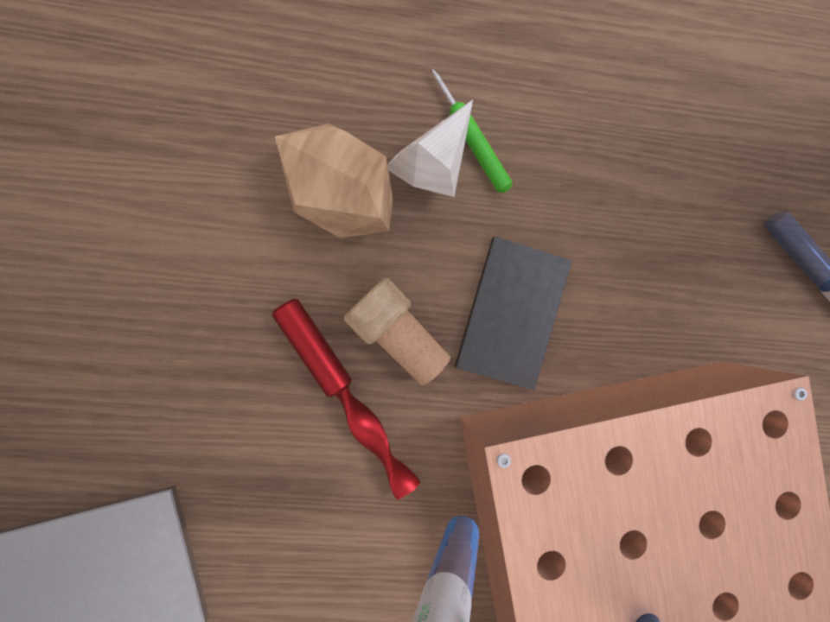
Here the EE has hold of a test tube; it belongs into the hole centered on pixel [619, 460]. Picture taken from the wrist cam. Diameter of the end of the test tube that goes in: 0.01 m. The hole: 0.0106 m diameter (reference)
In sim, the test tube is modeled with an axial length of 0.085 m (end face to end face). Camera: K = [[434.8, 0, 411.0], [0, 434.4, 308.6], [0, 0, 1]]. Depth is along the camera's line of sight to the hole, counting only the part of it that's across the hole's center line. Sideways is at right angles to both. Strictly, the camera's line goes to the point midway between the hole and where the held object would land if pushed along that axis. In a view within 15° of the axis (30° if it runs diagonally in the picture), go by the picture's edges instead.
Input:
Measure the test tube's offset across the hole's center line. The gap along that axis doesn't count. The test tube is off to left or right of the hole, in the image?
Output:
Left
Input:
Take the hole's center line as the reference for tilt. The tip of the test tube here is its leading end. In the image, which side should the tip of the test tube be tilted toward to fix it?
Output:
Left
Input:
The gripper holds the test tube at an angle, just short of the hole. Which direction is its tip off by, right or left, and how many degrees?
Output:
Right, 5 degrees
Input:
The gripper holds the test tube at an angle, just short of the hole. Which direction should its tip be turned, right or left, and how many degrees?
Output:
Left, 5 degrees
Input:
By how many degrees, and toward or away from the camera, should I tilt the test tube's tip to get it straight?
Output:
19 degrees, toward the camera.
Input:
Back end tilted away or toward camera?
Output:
toward
